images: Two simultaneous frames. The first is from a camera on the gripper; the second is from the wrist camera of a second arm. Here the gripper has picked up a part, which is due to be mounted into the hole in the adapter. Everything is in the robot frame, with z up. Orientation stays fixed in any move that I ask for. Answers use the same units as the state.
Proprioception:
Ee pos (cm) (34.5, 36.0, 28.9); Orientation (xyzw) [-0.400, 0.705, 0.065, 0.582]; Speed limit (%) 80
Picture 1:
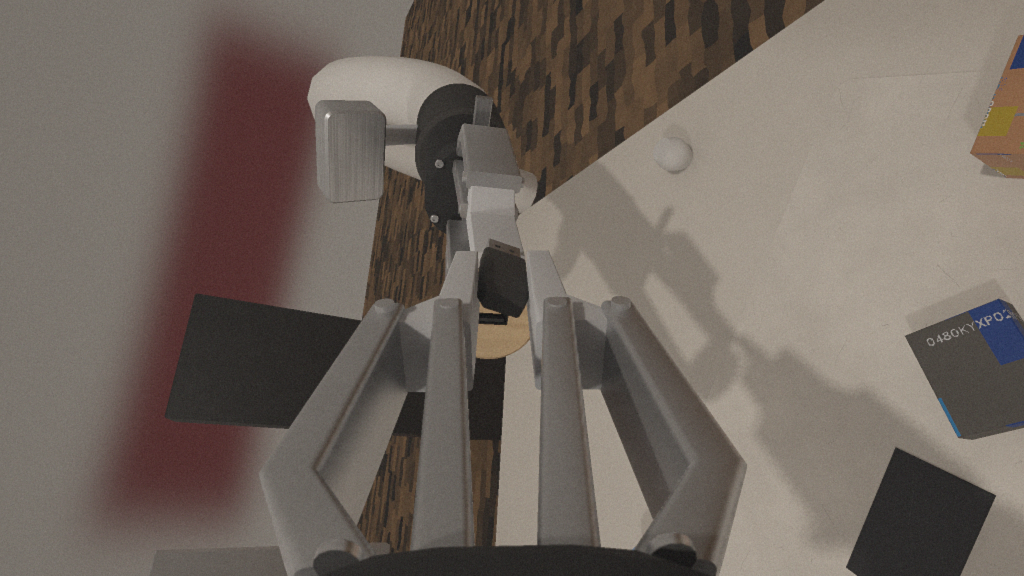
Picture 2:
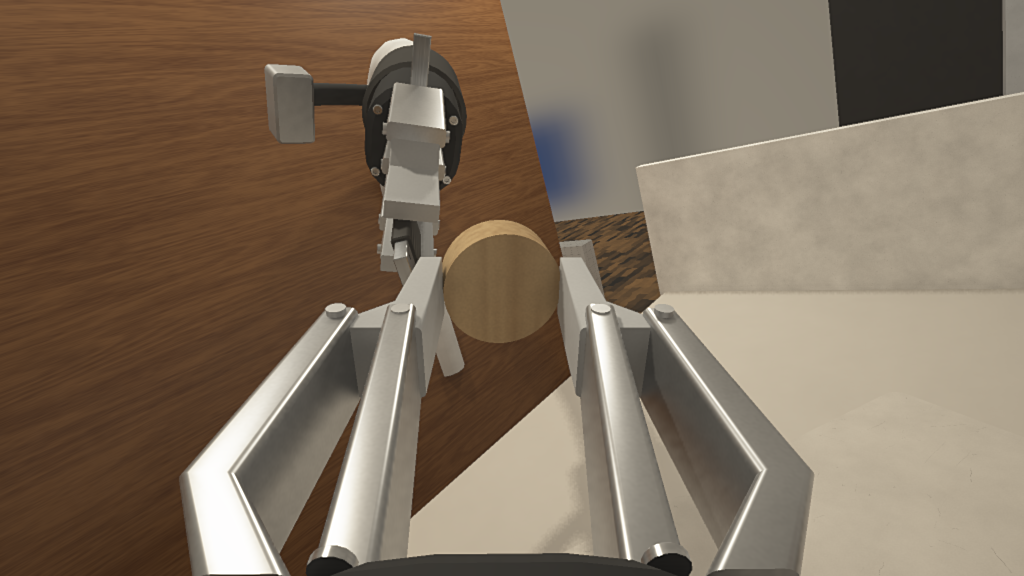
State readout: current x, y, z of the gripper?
(34.5, 36.0, 28.9)
